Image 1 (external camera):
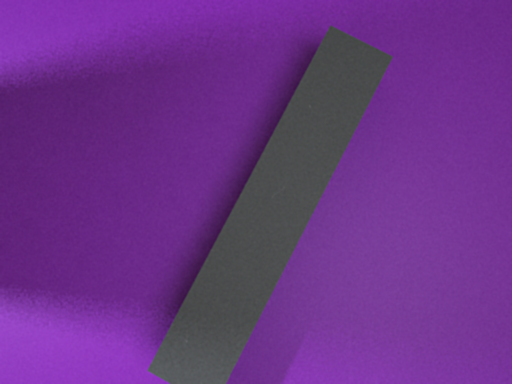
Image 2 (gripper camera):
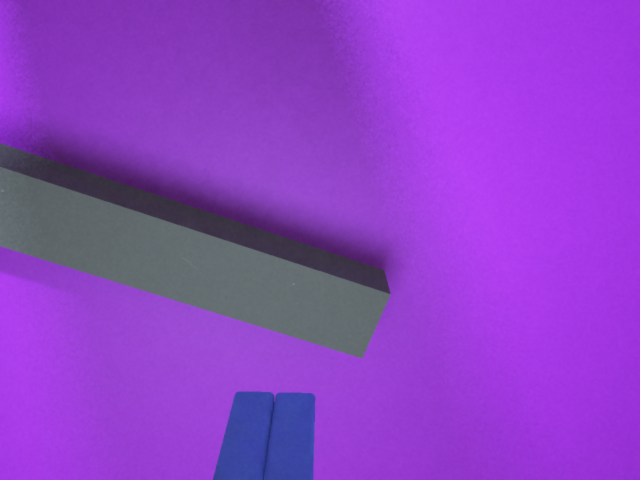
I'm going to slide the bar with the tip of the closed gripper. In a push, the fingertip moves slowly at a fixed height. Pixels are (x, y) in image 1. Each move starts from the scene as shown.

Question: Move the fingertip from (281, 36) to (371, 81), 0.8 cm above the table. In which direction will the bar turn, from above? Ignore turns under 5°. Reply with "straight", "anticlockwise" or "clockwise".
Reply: clockwise

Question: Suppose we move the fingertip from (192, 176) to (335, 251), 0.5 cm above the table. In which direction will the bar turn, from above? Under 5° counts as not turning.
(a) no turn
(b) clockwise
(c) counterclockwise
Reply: c

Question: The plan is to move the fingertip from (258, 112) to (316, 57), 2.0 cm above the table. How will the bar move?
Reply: It slides along with almost no turn.

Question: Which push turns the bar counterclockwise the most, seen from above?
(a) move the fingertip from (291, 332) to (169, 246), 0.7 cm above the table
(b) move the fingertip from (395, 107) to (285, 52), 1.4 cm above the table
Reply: (b)

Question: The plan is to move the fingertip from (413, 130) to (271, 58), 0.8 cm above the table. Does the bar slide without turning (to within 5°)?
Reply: No.

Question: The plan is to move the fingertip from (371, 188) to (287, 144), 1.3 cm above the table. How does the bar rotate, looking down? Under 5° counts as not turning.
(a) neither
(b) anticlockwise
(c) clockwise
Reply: b

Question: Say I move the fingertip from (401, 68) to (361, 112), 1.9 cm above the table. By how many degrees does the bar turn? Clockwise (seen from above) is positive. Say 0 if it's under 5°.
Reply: 0

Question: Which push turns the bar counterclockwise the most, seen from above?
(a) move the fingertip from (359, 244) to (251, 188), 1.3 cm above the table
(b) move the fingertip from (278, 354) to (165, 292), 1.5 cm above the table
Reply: (a)
